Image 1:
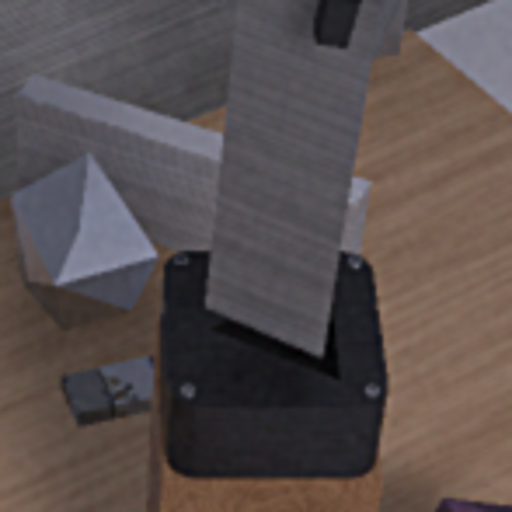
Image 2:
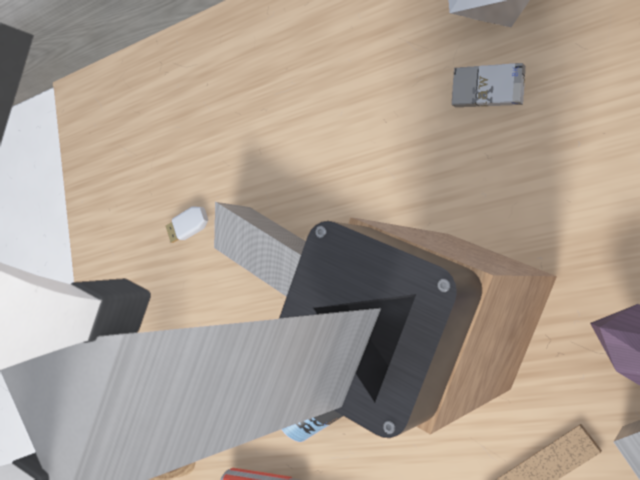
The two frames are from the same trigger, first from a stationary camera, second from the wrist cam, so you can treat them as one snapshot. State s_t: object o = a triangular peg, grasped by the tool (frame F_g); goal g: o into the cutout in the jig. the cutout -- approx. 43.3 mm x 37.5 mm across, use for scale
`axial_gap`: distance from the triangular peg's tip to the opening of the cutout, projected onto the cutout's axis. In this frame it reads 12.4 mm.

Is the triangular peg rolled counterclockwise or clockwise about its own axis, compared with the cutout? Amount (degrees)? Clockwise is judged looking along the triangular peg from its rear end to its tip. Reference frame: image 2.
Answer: 1.2° clockwise
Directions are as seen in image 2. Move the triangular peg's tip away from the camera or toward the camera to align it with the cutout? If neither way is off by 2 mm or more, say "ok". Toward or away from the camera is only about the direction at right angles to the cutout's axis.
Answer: Toward
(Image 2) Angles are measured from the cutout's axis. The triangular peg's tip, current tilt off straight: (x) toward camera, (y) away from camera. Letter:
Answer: y
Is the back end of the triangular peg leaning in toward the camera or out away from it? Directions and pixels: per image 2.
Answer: toward
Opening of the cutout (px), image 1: (292, 328)
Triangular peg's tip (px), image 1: (280, 310)
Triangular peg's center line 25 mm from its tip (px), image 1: (290, 244)
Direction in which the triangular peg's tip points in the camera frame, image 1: [-0.05, 0.64, 0.77]
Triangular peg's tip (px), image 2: (335, 344)
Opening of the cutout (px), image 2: (366, 334)
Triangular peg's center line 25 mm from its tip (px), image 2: (300, 350)
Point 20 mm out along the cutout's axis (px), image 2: (341, 339)
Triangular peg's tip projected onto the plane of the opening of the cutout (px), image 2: (350, 341)
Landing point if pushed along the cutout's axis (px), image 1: (277, 340)
